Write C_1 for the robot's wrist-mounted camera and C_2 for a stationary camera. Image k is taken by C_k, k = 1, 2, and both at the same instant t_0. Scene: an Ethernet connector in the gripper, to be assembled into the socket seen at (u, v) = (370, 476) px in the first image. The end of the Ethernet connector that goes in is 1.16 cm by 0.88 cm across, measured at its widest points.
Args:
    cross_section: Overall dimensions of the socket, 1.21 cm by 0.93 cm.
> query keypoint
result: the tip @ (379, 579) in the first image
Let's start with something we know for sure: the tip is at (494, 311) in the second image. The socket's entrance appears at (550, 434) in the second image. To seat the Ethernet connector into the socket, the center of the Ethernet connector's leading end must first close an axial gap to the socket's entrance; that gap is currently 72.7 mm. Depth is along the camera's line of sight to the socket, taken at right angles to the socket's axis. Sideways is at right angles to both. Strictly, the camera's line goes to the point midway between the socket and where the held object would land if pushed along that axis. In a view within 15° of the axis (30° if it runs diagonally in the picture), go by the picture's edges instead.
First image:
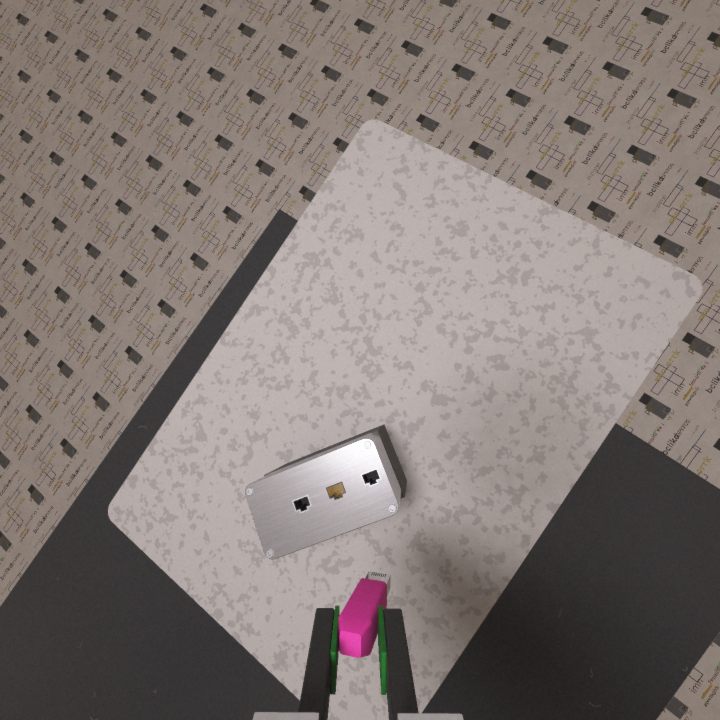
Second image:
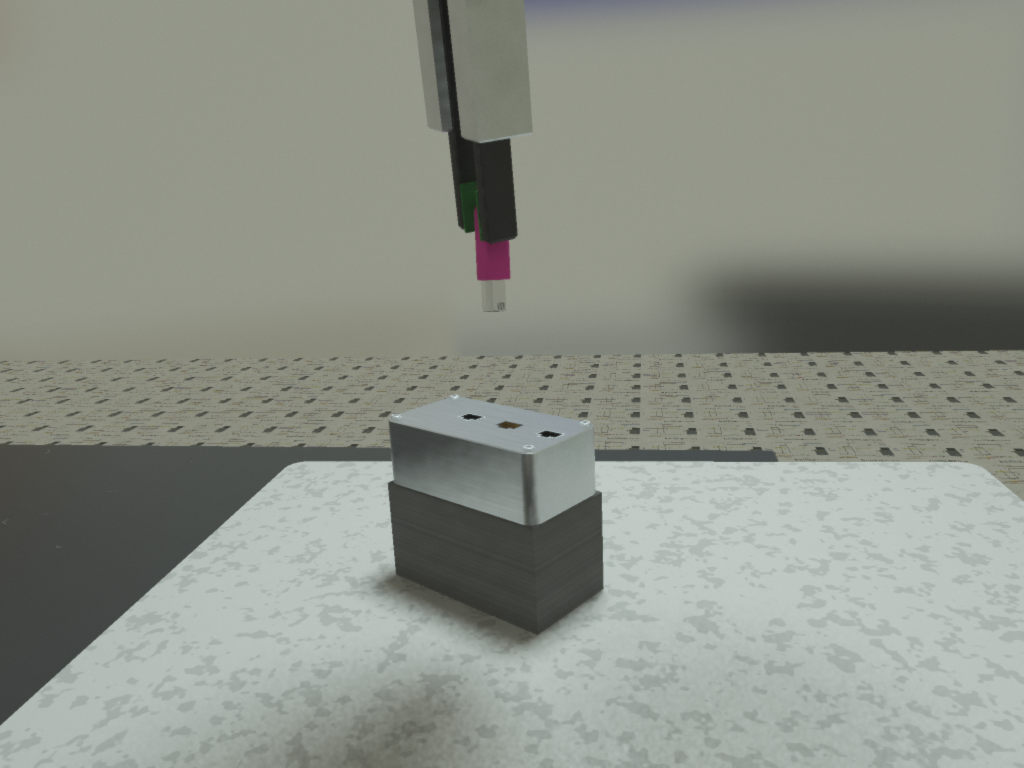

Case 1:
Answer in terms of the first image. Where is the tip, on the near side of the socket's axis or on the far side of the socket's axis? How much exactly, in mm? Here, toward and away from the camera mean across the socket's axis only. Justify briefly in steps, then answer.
The first image: tip at (379, 579), socket at (370, 476)
The second image: tip at (494, 311), socket at (550, 434)
Let g be the gap along the axis, d the offset away from the first image's camera, and s the offset to the right in the first image
s ≈ 25.6 mm
In the first image it looks 41.2 mm out along the axis: 0.26 g + 0.95 d - 0.18 s = 41.2
In the second image it looks 59.7 mm out along the axis: 0.95 g - 0.05 d - 0.31 s = 59.7
Solving: g = 72.7 mm, d = 28.3 mm
Answer: Far side, 28.3 mm
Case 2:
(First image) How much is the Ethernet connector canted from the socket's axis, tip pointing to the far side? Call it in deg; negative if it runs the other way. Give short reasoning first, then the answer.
If it were straight, the Ethernet connector would be seen about 27° from end-on
It's seen about 26° from end-on
Its back end leans 27 - 26 = 1° to the near side, so its tip points to the far side
Answer: 1
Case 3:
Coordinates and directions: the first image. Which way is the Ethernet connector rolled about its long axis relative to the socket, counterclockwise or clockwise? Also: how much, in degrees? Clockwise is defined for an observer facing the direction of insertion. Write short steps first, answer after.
Across its tip, its midline runs from (368, 578) to (390, 581)
Matched to the socket, that would run from (369, 582) to (389, 576)
So it's rolled about 23° clockwise
Answer: Clockwise, 23°
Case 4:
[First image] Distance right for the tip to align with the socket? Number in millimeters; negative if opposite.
-25.6
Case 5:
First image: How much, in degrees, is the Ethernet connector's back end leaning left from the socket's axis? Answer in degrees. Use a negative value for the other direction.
6
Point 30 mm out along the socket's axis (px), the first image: (364, 487)
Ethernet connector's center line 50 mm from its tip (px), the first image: (352, 638)
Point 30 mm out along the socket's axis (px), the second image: (548, 379)
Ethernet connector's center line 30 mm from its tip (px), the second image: (492, 248)
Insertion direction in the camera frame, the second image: [0.05, 0.97, 0.25]
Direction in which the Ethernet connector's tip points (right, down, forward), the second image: [0.04, 0.99, 0.14]
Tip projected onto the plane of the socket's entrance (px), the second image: (502, 454)
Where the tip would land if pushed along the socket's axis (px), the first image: (390, 527)
